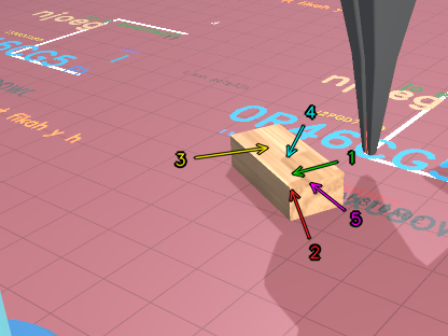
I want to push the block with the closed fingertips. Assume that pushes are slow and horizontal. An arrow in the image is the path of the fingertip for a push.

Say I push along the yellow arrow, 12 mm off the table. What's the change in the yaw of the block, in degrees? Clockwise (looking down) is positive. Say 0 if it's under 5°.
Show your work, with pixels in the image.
The push goes from (195, 157) to (266, 147).
In the image, it goes mostly right.
The center of mass is at (284, 168).
The push's line passes above the center of mass.
Pushing right, above the center of mass, turns it clockwise.
Answer: 24
